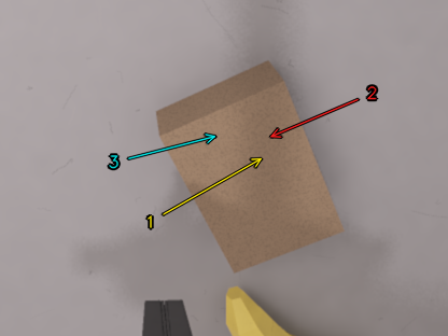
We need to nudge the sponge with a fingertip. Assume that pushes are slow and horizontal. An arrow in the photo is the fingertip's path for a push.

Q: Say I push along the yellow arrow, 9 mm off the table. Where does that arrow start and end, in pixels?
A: From (163, 214) to (260, 158)

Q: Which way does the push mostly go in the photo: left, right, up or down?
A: right

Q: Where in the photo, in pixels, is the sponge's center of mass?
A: (250, 171)

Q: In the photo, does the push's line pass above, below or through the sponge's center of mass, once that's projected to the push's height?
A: Through it

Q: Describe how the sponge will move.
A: It slides along with almost no turn.
